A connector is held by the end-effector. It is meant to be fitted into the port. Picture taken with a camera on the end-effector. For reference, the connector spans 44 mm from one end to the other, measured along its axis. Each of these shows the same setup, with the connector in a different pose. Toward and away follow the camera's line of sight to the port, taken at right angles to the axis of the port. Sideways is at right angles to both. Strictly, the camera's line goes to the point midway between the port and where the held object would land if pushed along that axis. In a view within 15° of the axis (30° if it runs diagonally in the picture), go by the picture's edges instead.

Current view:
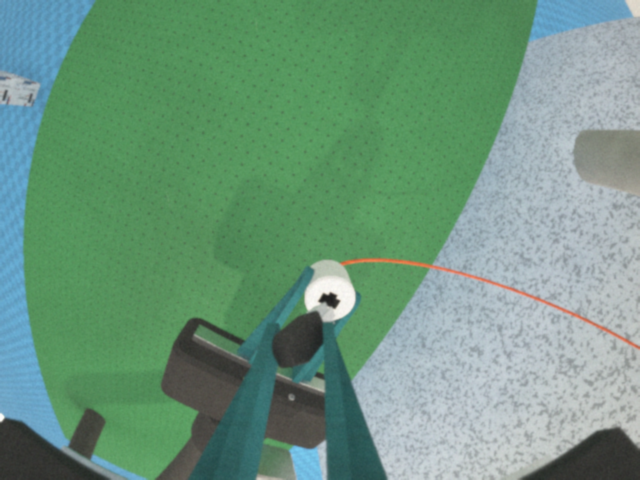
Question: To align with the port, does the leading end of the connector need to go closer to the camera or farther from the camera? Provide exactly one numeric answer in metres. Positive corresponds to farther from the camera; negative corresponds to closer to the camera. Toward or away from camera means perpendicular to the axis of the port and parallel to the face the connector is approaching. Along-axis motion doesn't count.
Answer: 0.003

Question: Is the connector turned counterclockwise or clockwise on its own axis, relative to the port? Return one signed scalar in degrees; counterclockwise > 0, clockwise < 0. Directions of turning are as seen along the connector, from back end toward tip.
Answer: -35
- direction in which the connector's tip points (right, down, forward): [0.35, -0.11, 0.93]

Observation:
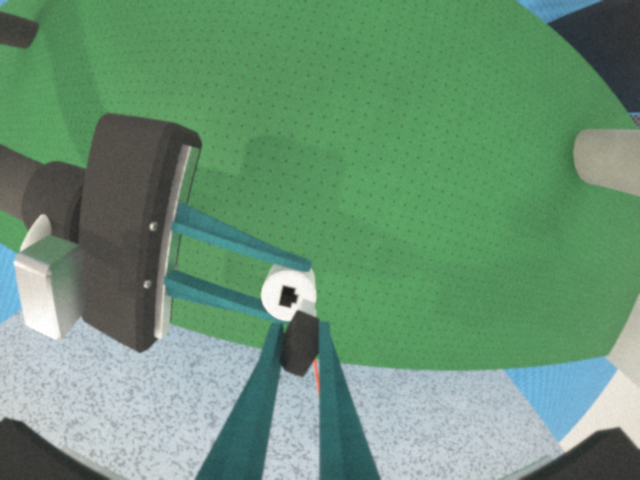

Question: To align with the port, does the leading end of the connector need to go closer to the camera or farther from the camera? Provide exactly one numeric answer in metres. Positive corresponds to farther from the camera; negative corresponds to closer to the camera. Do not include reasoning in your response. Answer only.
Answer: -0.003

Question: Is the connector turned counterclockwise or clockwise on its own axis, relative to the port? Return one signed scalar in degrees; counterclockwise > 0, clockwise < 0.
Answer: -11
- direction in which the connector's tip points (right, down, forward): [0.00, -0.24, 0.97]

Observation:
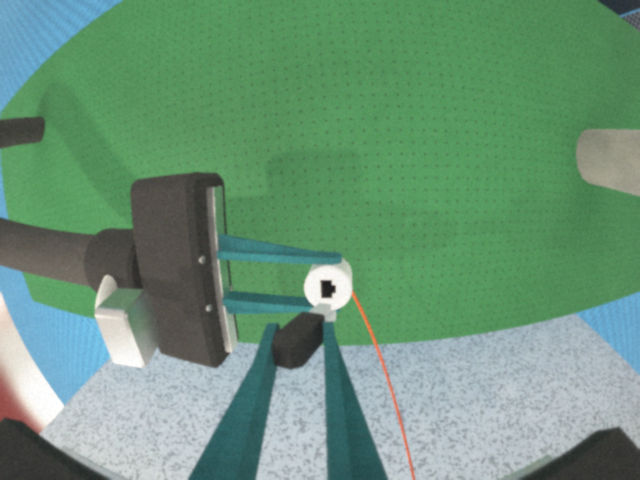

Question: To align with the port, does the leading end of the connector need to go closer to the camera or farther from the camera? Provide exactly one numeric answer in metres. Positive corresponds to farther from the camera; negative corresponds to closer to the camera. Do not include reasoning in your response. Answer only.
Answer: -0.001

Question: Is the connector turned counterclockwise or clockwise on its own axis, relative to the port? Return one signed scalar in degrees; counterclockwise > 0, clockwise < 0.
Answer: 0
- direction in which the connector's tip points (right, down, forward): [0.38, -0.13, 0.91]

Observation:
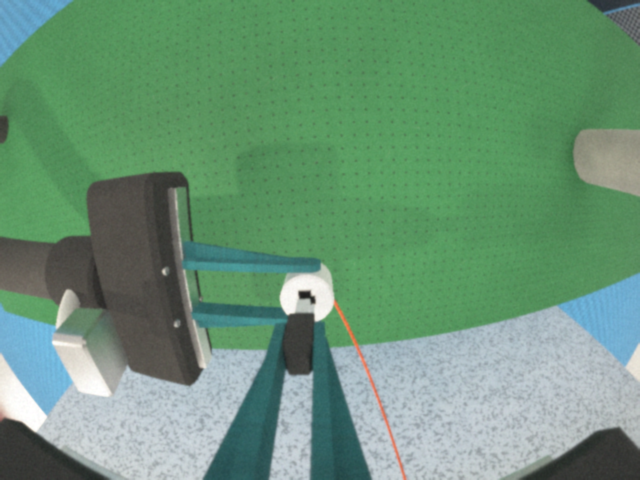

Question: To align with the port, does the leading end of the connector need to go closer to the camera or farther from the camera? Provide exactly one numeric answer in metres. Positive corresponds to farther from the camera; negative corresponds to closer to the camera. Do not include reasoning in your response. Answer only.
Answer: 0.000

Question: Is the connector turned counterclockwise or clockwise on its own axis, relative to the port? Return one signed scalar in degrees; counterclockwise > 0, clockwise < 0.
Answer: 0
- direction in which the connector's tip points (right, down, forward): [0.00, -0.24, 0.97]

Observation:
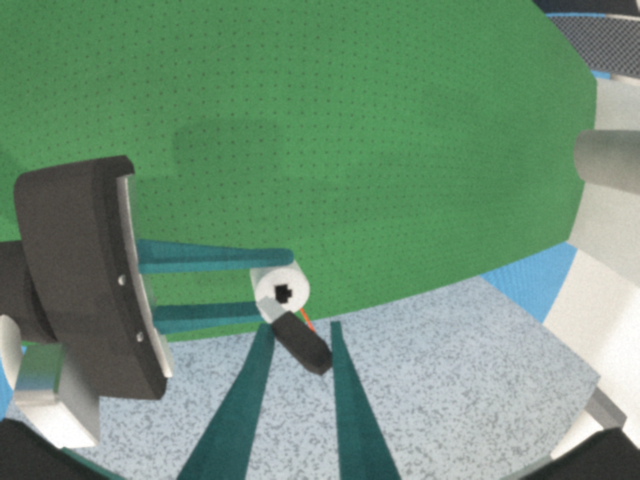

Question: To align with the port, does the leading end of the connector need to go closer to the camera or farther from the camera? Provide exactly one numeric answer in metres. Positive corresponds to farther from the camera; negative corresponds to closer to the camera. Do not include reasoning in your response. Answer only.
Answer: 0.002

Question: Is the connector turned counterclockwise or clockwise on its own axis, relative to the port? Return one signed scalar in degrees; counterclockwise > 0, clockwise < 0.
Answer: 17
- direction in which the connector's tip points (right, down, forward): [-0.67, -0.40, 0.62]

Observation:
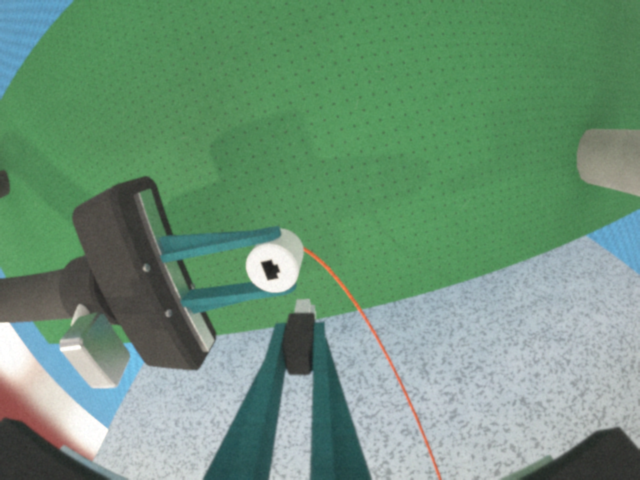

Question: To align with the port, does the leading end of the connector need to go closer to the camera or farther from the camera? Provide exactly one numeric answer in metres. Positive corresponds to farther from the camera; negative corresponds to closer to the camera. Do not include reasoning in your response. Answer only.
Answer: -0.007

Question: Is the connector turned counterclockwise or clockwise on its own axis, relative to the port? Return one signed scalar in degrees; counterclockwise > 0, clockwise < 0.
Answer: -12
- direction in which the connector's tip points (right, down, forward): [0.00, -0.24, 0.97]

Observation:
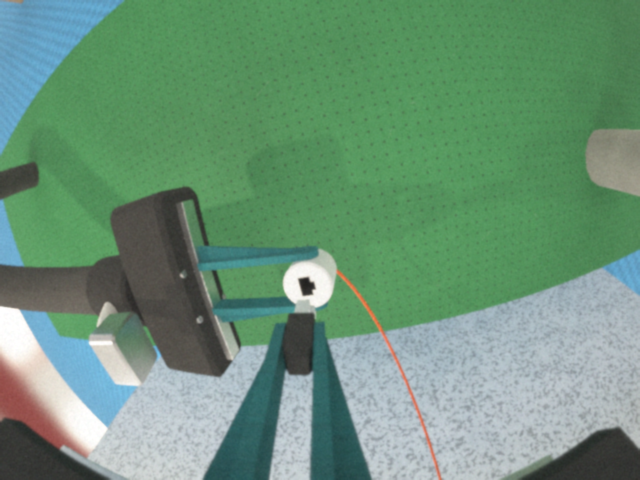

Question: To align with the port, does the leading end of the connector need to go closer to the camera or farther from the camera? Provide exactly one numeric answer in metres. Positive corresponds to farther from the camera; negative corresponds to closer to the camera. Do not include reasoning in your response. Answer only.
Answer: -0.001

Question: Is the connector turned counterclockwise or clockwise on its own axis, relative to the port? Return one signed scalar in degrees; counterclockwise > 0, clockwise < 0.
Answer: -10
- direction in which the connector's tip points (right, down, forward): [0.00, -0.24, 0.97]

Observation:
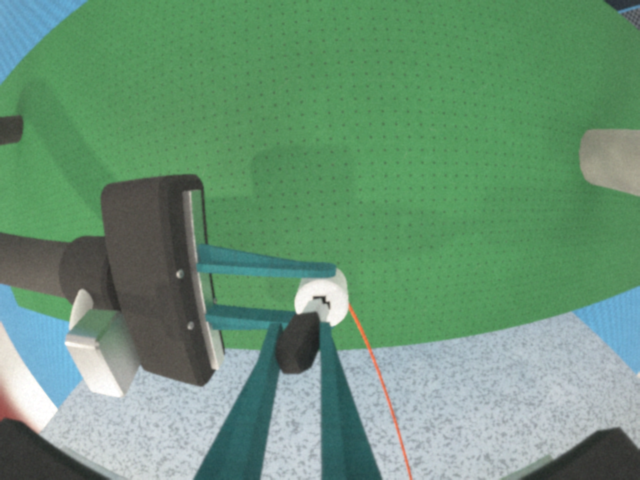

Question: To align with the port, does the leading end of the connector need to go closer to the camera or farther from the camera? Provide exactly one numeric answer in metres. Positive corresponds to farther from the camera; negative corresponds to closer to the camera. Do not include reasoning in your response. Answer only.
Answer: 0.003

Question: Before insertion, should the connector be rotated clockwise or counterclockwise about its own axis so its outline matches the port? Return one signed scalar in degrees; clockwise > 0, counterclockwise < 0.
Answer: 14
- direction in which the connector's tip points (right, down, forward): [0.24, -0.24, 0.94]
